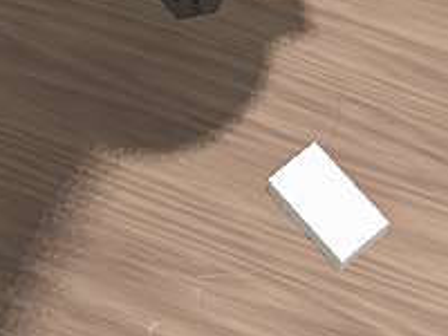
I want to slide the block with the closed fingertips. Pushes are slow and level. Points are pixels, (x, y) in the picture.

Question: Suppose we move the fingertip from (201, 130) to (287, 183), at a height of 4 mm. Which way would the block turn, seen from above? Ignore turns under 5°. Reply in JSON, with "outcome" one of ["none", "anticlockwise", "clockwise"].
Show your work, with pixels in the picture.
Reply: In the picture, it goes mostly right.
The center of mass is at (327, 206).
The push's line passes through the center of mass.
Pushing right, through the center of mass, slides it with almost no turn.
Answer: {"outcome": "none"}
